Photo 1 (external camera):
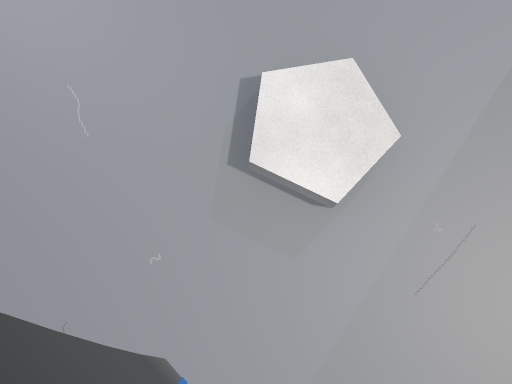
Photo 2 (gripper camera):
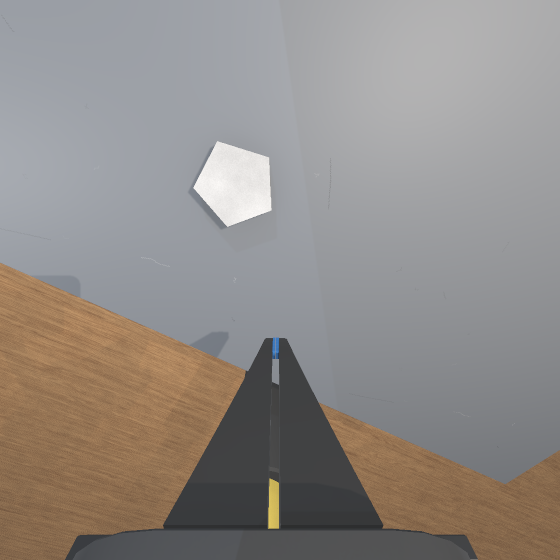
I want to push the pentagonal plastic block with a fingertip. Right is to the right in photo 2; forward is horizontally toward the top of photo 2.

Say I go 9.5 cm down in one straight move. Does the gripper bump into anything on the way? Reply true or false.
true
